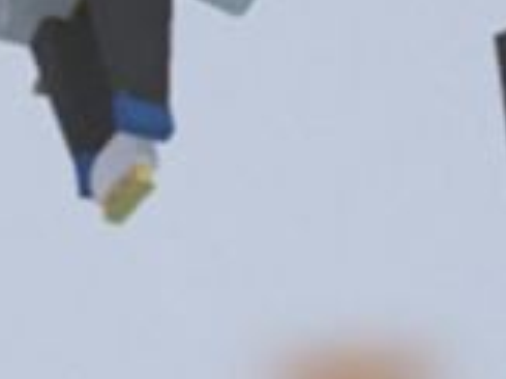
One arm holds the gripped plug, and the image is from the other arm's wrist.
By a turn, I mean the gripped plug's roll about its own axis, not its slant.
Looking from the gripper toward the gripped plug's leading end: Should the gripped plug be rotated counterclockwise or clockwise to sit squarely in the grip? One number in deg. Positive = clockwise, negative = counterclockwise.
10
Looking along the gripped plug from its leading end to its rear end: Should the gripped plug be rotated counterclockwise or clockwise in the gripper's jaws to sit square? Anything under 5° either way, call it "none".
counterclockwise
